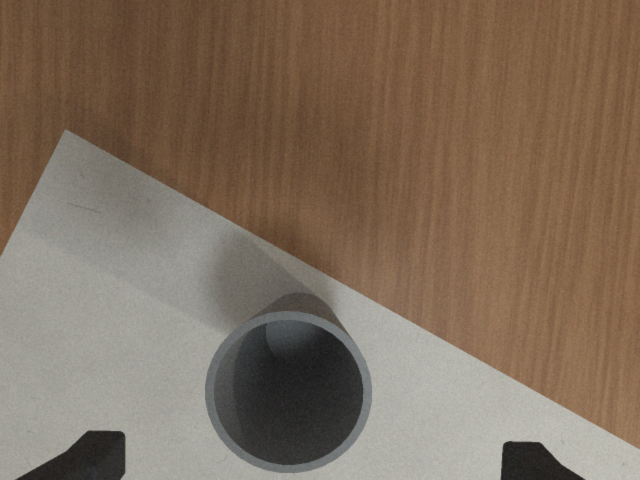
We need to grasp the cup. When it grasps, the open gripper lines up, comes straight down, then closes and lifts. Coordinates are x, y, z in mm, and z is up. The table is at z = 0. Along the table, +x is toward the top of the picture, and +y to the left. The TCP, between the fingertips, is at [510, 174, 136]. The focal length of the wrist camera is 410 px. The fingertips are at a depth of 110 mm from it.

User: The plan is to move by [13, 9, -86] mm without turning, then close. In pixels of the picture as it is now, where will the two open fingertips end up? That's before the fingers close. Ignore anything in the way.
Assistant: [191, 318] and [402, 324]

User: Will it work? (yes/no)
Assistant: yes

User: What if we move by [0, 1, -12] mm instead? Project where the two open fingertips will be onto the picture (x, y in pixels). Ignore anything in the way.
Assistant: [143, 429] and [481, 438]

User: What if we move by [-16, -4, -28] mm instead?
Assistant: [177, 448] and [473, 456]

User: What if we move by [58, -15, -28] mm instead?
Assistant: [206, 231] and [514, 239]

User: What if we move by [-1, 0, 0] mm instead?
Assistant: [126, 456] and [500, 465]

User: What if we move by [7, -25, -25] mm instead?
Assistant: [237, 388] and [544, 396]

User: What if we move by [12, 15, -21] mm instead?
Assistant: [108, 376] and [425, 385]

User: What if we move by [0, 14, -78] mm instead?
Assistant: [176, 351] and [394, 357]
